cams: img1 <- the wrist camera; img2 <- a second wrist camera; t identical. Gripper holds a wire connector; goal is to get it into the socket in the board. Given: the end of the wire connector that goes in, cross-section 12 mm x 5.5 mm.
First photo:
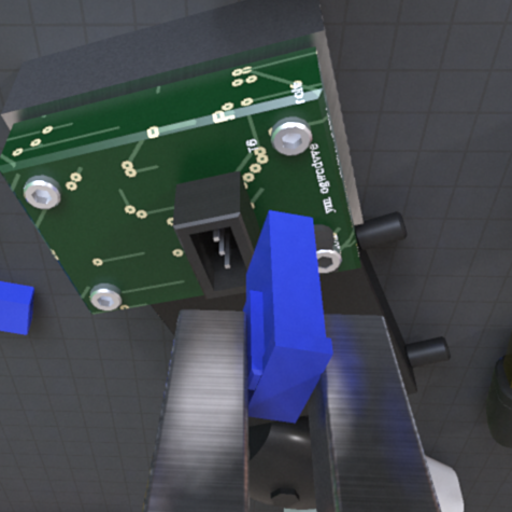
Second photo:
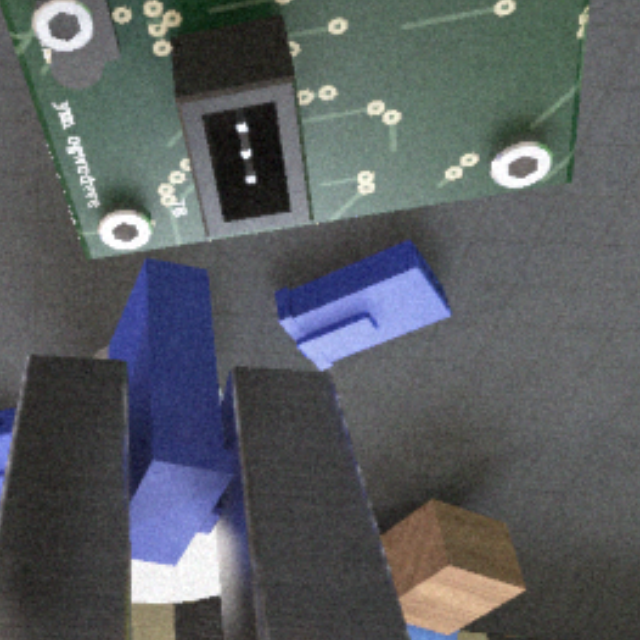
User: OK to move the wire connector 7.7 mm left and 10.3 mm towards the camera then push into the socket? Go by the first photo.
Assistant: No. That move goes the wrong way. Turn the wire connector 28.1 degrees counterclockwise, as seen from its tail end. Move the wire connector 7.7 mm left and 10.3 mm away from the camera. Then push it straight in.
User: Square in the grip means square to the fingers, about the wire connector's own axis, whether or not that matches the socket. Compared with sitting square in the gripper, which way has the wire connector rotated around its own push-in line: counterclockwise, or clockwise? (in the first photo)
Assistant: It has rotated clockwise, by 10.9 degrees.
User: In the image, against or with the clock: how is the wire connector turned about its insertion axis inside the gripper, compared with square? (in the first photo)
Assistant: with the clock
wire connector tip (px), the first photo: (277, 246)
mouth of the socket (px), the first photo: (221, 260)
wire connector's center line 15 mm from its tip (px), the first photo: (283, 339)
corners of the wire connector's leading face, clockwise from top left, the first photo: (268, 208), (312, 216), (285, 279), (246, 273)
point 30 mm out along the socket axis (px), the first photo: (217, 446)
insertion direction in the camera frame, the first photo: [0.05, -0.70, 0.71]
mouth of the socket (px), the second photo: (248, 165)
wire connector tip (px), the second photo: (156, 307)
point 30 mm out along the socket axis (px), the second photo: (290, 454)
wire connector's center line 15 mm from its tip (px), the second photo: (162, 447)
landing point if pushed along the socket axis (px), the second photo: (153, 248)
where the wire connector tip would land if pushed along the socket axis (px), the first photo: (275, 207)
